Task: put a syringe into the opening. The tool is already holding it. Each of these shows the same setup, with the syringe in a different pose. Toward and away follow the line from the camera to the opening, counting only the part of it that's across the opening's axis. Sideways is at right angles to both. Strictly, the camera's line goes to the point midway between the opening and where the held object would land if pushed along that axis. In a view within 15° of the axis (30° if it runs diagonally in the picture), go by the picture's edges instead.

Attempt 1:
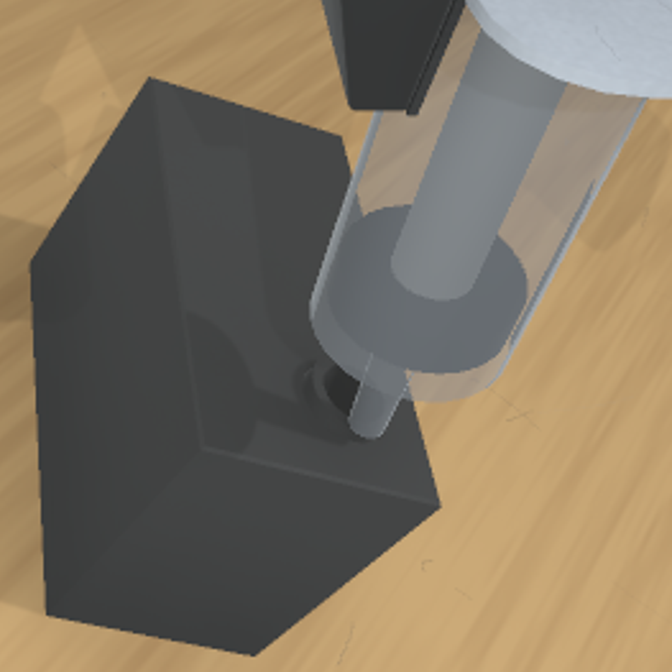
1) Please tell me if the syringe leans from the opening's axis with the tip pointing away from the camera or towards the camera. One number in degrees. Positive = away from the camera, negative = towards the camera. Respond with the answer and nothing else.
14
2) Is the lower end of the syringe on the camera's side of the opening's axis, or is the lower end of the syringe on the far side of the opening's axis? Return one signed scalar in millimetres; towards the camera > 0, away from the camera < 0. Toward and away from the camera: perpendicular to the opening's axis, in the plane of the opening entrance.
4.1
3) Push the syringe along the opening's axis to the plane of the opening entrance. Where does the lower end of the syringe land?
x=362, y=427
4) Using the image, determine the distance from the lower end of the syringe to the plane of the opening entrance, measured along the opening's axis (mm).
0.9 mm

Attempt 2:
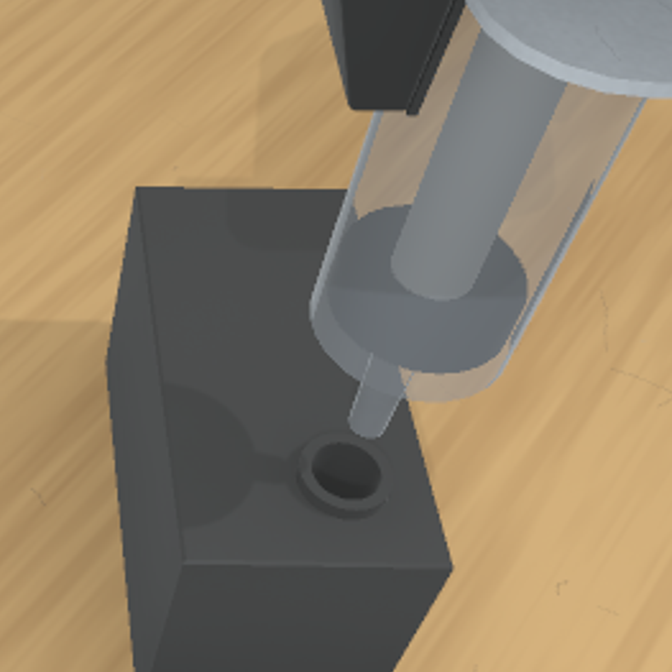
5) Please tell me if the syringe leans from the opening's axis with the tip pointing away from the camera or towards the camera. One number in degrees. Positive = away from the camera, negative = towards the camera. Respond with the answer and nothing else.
0
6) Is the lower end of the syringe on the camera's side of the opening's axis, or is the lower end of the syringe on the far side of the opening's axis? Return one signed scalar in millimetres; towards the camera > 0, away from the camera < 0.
0.0
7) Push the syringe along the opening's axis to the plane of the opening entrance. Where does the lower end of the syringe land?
x=346, y=470
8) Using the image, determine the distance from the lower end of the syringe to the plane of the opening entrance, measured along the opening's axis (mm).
11.1 mm

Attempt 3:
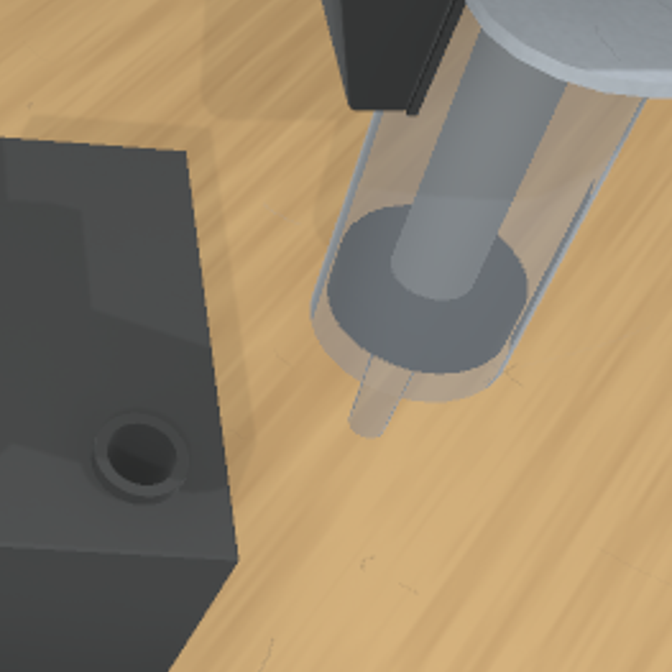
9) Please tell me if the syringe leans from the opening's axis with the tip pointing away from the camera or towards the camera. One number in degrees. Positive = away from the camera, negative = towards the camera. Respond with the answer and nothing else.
-2
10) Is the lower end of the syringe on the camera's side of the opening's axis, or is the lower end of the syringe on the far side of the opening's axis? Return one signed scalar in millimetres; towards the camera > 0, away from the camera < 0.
-17.0
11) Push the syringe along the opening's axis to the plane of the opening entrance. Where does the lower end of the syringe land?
x=348, y=450
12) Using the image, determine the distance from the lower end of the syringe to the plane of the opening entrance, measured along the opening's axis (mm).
7.1 mm

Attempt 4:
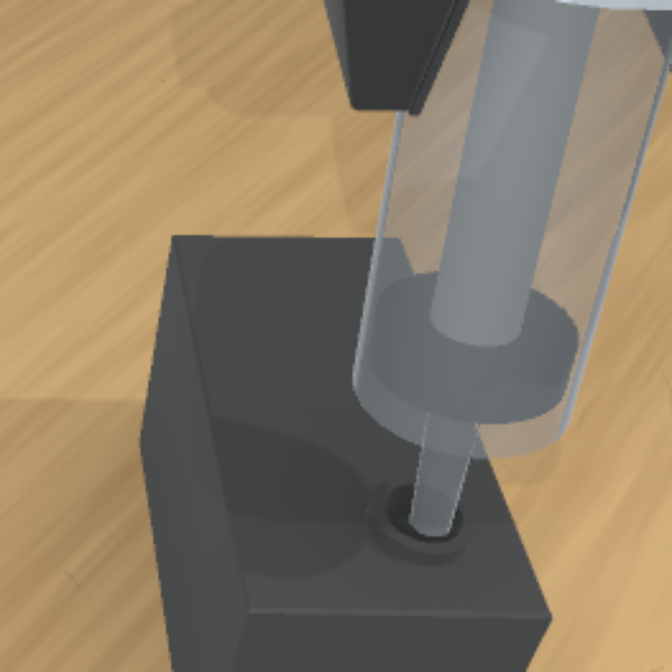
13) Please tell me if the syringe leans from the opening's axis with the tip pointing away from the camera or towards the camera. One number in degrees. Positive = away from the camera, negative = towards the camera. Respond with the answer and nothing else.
-5
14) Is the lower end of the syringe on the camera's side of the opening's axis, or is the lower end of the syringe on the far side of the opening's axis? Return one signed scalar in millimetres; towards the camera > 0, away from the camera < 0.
1.8
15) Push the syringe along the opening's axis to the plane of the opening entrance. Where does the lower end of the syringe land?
x=428, y=526
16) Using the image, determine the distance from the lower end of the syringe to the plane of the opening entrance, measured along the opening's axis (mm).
0.5 mm
